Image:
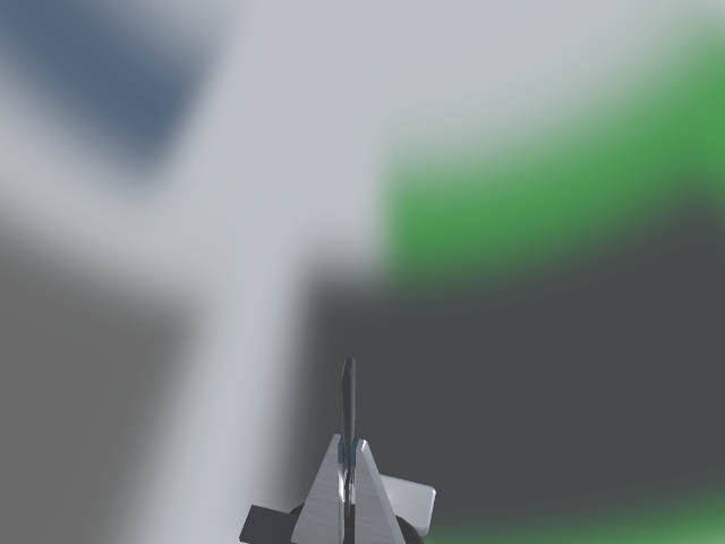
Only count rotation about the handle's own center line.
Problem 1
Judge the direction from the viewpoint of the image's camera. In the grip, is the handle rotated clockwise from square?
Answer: no
